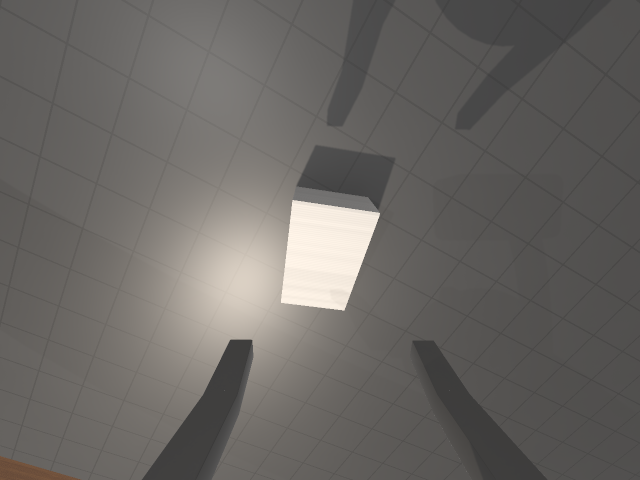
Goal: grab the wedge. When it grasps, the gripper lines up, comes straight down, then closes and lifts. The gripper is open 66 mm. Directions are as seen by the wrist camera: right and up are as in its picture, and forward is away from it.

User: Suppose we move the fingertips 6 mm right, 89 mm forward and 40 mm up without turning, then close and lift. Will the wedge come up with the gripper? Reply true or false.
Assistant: false

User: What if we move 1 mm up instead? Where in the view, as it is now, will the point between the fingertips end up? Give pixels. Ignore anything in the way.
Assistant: (332, 345)

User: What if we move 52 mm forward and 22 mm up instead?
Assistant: (328, 280)

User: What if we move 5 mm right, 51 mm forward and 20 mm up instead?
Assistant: (337, 283)

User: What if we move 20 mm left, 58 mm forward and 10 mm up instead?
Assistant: (295, 298)

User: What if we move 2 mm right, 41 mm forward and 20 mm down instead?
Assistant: (333, 358)

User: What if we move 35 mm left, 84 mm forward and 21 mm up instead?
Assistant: (276, 275)

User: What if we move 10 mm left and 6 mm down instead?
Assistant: (308, 363)

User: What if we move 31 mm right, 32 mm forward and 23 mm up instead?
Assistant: (388, 283)
